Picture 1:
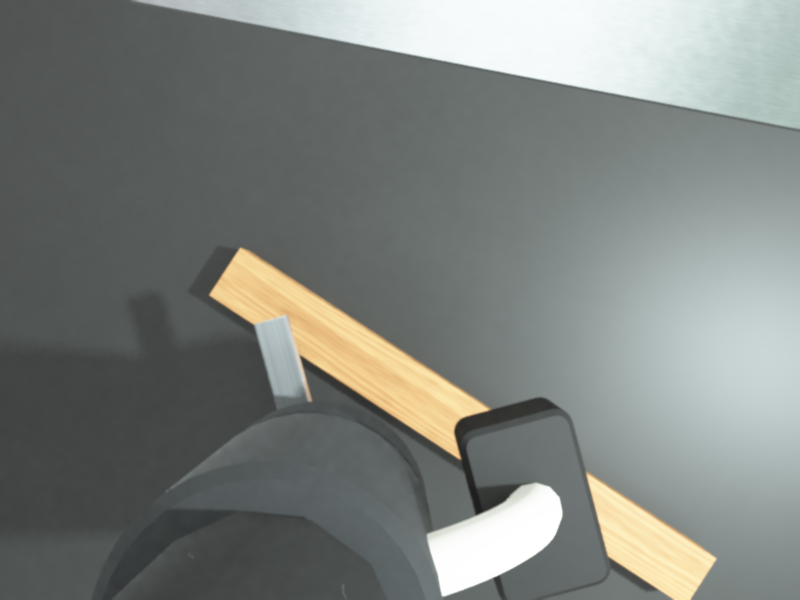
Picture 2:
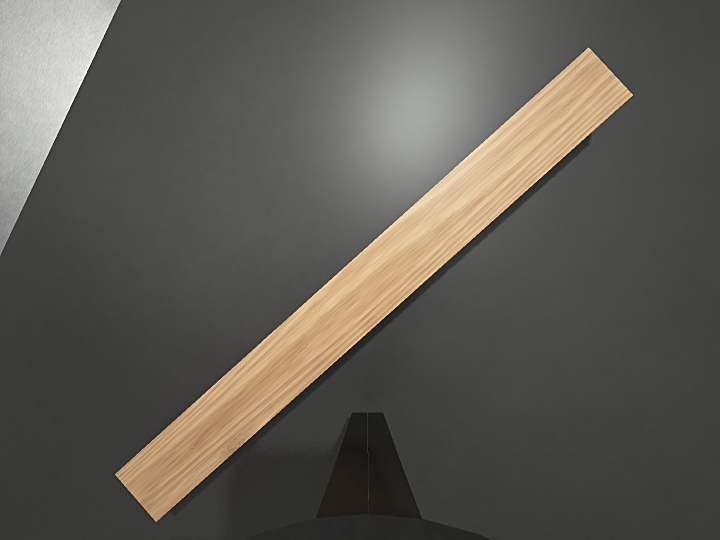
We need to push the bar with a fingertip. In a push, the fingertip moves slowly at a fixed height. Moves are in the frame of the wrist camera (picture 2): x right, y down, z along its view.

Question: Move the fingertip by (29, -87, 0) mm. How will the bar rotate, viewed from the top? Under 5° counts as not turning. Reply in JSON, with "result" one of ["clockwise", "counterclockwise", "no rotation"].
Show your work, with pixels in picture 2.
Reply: The push goes from (367, 419) to (433, 218).
In picture 2, it goes mostly up.
The center of mass is at (368, 286).
The push's line passes right of the center of mass.
Pushing up, right of the center of mass, turns it counterclockwise.
Answer: {"result": "counterclockwise"}

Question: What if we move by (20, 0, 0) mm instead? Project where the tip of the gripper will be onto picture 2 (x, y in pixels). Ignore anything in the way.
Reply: (413, 419)

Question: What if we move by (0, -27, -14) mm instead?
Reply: (368, 368)
